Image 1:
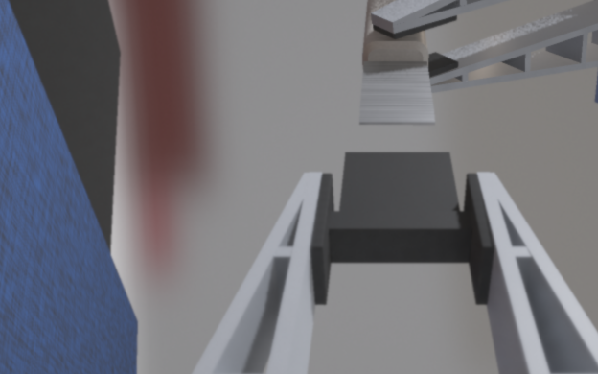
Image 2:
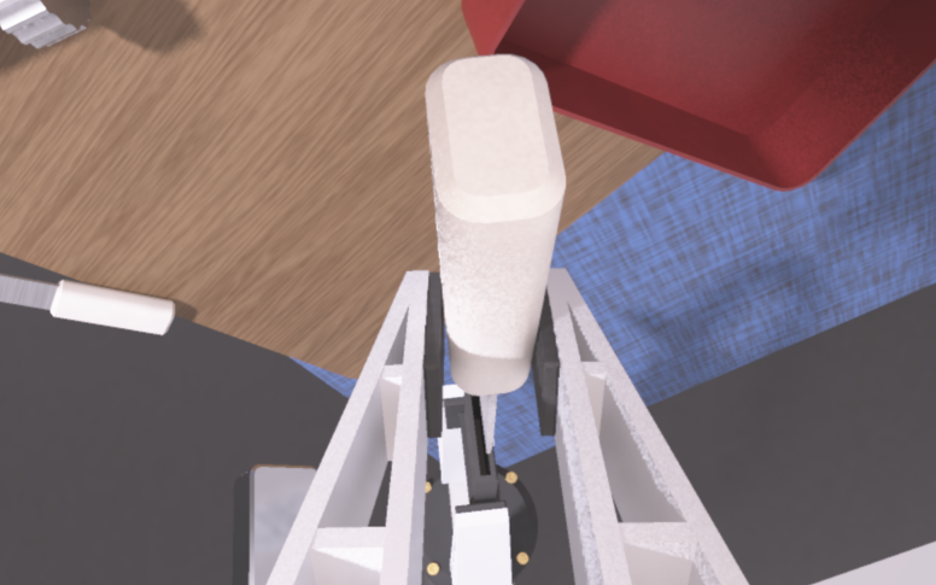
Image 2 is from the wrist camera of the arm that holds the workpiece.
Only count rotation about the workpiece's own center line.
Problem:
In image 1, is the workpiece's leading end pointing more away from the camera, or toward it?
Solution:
Toward

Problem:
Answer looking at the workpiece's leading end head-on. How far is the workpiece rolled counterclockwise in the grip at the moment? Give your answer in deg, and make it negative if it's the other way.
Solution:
-6

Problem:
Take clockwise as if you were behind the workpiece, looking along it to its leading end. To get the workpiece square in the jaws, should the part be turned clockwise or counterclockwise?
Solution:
Clockwise

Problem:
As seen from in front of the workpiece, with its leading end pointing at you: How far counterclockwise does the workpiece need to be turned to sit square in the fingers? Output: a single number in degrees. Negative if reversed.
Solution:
6
